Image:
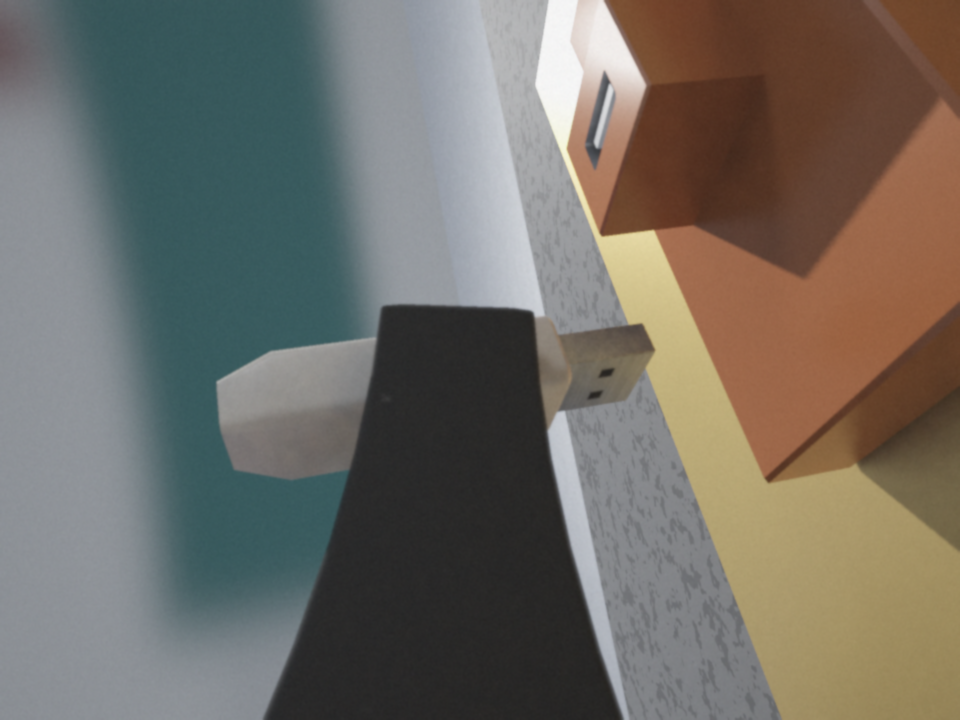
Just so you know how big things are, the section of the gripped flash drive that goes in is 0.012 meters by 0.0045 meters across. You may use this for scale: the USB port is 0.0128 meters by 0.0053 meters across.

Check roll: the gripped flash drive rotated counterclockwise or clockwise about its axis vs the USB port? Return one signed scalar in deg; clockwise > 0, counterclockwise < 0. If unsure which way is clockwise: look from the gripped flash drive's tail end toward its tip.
-2

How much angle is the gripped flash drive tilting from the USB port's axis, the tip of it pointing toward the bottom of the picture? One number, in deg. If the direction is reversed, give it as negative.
1

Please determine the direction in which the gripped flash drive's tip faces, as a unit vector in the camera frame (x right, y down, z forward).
[0.96, -0.14, 0.25]

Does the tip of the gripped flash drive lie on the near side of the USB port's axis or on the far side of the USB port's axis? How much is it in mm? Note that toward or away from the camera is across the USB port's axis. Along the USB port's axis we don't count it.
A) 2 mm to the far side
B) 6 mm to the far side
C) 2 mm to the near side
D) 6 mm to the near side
D

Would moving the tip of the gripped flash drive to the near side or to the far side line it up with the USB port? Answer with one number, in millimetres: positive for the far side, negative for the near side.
6

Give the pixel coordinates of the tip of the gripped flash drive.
(635, 363)

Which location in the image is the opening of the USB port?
(599, 122)

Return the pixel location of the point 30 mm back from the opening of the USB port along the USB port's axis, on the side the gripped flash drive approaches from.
(370, 144)

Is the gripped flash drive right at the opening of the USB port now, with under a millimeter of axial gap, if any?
Yes

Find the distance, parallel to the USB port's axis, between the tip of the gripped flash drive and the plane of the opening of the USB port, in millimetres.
1 mm

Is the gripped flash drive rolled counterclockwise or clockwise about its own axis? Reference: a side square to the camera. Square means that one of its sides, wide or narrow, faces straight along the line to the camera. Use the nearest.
Counterclockwise

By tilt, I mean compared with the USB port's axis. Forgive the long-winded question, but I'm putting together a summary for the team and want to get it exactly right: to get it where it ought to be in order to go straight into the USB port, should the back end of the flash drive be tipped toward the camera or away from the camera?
Away

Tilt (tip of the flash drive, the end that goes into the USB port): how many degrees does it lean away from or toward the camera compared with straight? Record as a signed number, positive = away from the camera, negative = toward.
5°
